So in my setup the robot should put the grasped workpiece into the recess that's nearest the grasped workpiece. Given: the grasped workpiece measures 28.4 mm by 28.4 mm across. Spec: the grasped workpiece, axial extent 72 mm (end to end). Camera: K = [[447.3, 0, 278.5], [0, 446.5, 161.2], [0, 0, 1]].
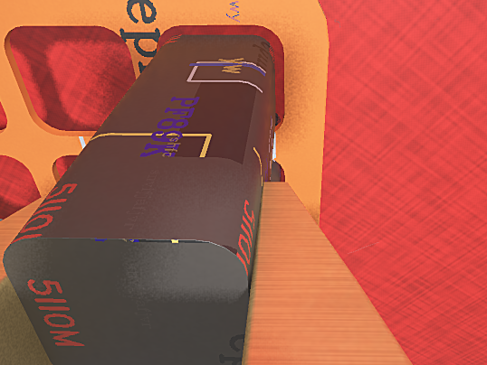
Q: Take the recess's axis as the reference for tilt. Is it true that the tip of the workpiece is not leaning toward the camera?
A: Yes
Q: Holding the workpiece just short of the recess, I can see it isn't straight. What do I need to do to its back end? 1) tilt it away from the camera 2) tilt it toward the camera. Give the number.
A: 1
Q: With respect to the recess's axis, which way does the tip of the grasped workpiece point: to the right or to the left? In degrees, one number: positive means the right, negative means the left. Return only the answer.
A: 1.4
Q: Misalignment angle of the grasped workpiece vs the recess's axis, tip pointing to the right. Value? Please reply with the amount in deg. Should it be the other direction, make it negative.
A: 1.4
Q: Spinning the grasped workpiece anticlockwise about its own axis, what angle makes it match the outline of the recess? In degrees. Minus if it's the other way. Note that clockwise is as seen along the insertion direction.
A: 0.0
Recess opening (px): (223, 85)
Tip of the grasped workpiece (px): (220, 88)
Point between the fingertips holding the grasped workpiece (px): (181, 196)
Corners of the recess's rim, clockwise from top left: (151, 25), (283, 24), (284, 136), (171, 136)
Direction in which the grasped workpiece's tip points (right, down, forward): [0.04, -0.55, 0.84]
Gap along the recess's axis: 0.0018 m
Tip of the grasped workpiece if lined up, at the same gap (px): (222, 88)
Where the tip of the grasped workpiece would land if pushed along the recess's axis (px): (221, 85)
